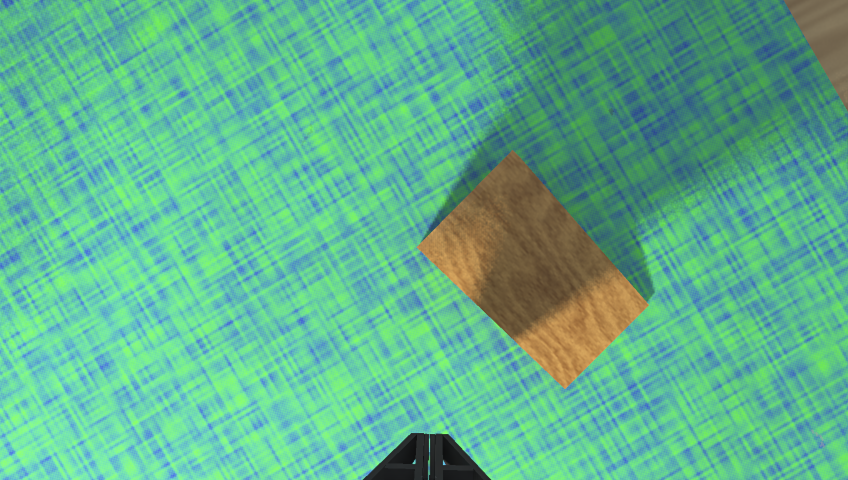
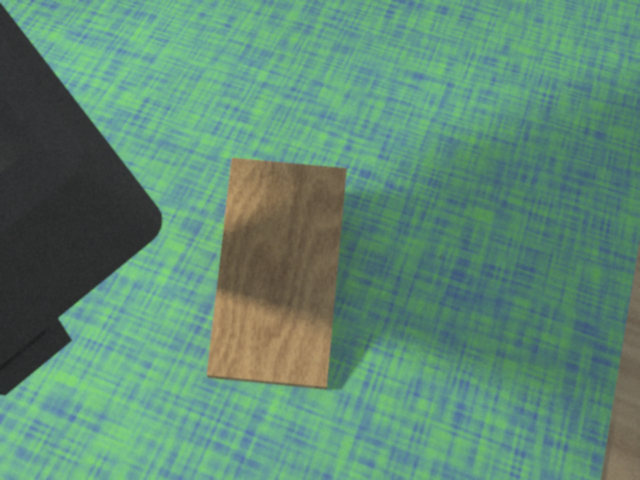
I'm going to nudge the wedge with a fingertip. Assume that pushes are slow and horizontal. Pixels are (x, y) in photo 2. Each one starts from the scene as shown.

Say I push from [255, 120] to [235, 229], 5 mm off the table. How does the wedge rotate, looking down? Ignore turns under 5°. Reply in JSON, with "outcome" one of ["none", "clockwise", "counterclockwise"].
{"outcome": "counterclockwise"}

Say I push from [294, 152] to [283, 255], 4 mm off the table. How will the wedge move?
It slides along with almost no turn.

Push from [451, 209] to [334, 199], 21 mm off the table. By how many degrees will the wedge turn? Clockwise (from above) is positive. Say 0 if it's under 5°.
-14
